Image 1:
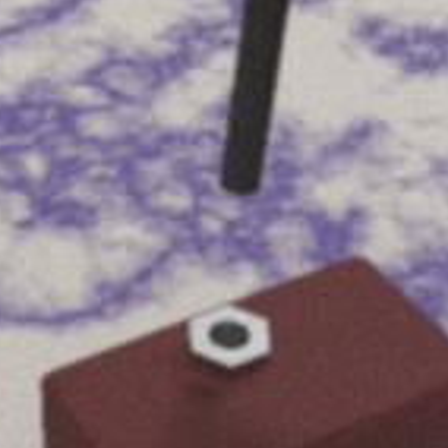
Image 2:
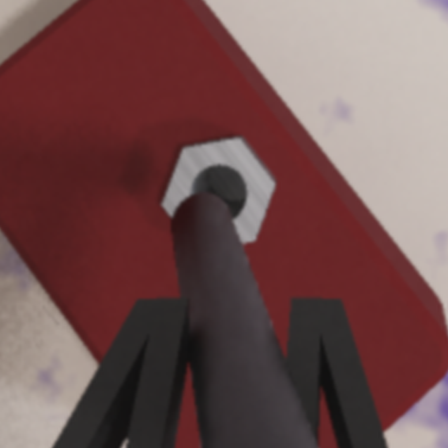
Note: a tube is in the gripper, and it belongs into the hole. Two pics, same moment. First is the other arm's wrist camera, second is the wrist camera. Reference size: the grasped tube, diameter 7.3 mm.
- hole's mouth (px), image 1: (229, 334)
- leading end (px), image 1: (239, 185)
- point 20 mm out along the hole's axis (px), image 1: (238, 252)
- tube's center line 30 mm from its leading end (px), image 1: (265, 11)
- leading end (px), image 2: (201, 224)
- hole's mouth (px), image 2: (218, 194)
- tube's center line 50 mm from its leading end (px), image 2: (230, 340)
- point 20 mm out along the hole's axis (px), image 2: (201, 216)
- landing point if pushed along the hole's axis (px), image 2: (230, 186)
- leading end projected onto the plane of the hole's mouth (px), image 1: (224, 328)

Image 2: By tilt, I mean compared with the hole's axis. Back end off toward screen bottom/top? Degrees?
Toward screen bottom, 2°

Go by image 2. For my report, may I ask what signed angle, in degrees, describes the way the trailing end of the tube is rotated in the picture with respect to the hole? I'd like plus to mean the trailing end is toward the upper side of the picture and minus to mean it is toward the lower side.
-2°

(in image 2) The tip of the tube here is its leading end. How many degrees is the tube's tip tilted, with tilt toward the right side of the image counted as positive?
-10°

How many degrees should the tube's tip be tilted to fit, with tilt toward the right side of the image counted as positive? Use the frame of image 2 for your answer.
10°

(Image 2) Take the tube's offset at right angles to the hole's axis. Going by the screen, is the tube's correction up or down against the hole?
The correction is down on the screen.

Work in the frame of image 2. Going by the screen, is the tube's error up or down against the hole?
The error is up on the screen.
